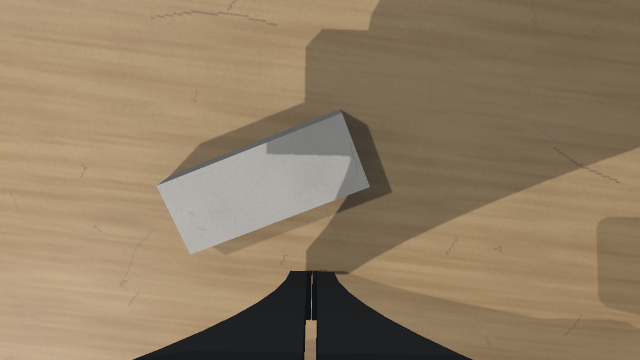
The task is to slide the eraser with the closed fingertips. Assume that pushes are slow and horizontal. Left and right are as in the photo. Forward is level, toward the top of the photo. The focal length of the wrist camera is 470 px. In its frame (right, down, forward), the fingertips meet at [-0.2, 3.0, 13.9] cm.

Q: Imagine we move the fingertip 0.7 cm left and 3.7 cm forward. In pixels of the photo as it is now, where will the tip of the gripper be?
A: [285, 159]

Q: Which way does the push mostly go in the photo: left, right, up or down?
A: up

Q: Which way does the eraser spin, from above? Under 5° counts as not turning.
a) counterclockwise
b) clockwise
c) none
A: a
